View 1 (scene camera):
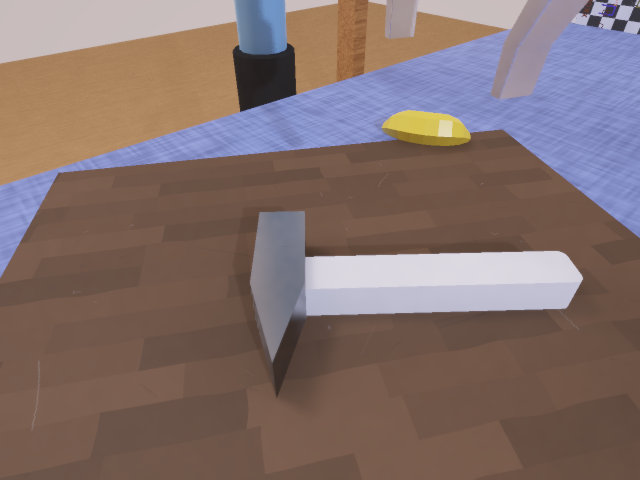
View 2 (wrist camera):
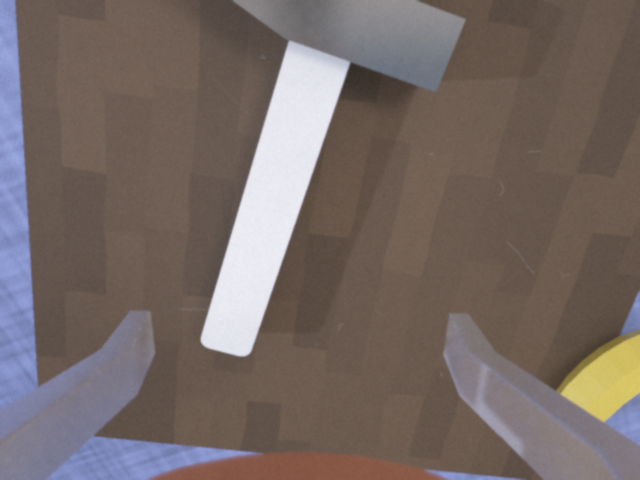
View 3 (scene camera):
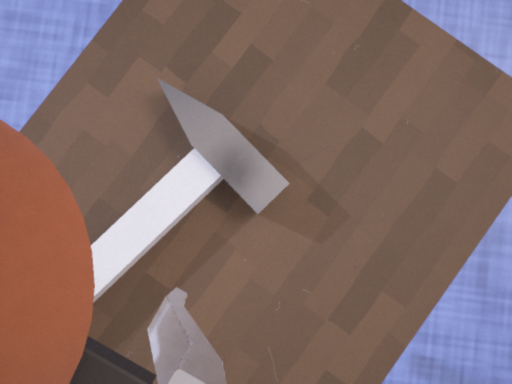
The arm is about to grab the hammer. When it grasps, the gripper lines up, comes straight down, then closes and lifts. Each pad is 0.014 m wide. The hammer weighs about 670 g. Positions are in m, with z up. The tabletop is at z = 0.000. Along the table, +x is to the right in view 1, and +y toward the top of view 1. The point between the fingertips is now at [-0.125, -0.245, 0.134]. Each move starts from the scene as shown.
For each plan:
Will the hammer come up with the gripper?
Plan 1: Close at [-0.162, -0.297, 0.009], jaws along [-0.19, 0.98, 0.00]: No.
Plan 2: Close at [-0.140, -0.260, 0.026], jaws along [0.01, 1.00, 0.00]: No.
